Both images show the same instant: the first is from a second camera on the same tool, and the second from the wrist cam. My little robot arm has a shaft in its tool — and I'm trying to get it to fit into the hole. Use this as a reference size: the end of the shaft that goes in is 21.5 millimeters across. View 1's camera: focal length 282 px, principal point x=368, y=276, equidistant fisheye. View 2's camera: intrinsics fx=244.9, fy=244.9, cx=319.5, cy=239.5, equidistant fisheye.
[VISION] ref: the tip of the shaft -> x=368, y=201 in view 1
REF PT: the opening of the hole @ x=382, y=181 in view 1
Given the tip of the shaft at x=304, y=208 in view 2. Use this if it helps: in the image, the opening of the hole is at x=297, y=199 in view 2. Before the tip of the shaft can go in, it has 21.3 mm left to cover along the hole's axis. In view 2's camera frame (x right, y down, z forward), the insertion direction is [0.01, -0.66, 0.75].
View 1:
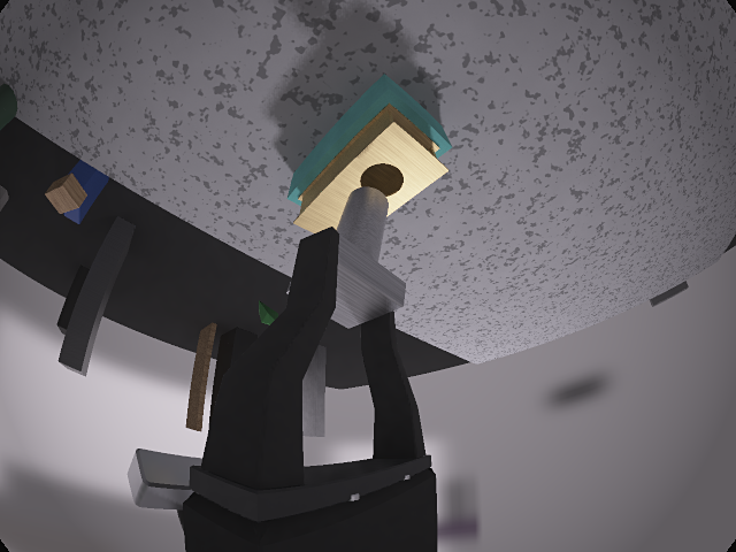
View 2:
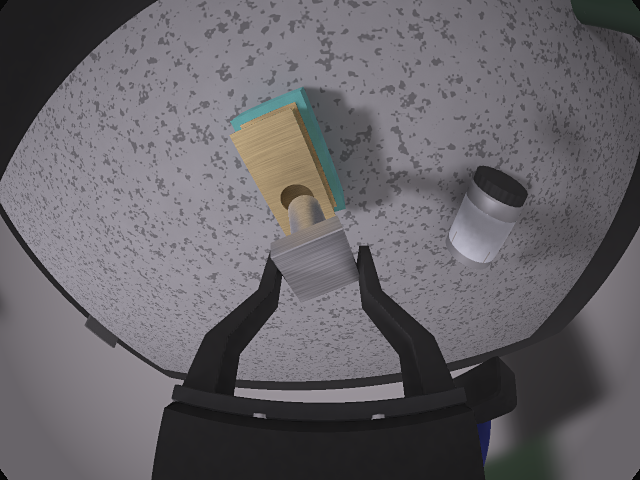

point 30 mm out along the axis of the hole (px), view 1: x=385, y=217
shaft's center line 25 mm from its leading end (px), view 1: x=359, y=234
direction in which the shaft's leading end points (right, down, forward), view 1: [0.17, -0.78, 0.61]
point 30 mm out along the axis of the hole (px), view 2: x=293, y=223
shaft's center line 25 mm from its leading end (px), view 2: x=309, y=228
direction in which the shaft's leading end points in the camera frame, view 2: [-0.17, -0.55, 0.82]
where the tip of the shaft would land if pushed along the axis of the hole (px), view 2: x=305, y=192
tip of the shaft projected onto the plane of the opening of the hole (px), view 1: x=367, y=177

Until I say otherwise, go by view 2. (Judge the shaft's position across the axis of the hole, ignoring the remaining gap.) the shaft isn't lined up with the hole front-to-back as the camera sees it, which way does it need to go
back, away from the camera

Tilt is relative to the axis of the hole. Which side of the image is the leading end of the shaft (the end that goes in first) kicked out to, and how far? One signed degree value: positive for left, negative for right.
9°

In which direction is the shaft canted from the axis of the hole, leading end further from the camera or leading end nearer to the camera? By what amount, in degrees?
9° further

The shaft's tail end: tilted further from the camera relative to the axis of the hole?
no

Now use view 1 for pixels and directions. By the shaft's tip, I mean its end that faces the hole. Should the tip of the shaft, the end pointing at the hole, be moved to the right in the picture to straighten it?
No

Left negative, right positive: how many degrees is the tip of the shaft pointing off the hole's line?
11°

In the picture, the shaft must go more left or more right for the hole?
More right
